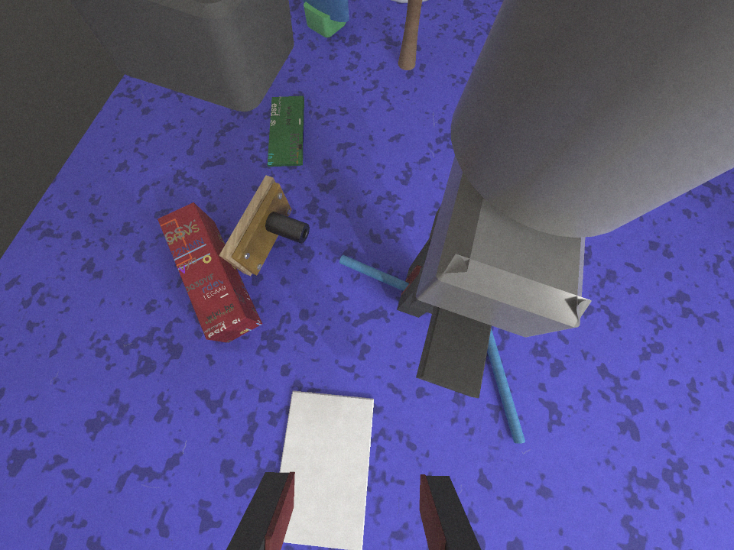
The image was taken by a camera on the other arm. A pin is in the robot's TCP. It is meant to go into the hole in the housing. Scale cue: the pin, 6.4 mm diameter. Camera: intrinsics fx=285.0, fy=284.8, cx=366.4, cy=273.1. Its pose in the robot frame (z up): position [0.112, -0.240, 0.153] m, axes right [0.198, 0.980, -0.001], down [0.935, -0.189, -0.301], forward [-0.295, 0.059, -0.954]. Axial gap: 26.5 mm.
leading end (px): [341, 259]
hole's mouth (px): [305, 233]
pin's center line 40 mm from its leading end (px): [394, 281]
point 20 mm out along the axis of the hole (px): [332, 243]
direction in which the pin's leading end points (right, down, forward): [-0.91, -0.40, 0.14]
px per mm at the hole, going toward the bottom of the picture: 1.5
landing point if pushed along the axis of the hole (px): [306, 246]
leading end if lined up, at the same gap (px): [341, 247]
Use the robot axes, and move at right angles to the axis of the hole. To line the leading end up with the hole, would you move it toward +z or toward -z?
+z
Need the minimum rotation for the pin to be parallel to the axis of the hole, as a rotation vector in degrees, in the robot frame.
[-1, 0, 4]
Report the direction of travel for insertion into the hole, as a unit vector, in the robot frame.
[-0.54, -0.84, 0.00]
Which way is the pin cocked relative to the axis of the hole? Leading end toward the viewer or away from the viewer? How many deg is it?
away, 2°
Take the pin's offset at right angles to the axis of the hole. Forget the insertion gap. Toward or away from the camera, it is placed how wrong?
Too far away from the camera
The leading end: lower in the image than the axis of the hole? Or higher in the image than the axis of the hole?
lower
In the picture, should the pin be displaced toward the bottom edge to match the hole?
No
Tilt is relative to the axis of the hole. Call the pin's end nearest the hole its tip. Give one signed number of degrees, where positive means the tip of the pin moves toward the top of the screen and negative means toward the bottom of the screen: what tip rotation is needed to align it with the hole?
-3
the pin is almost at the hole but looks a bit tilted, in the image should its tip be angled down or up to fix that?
its tip should be angled down.
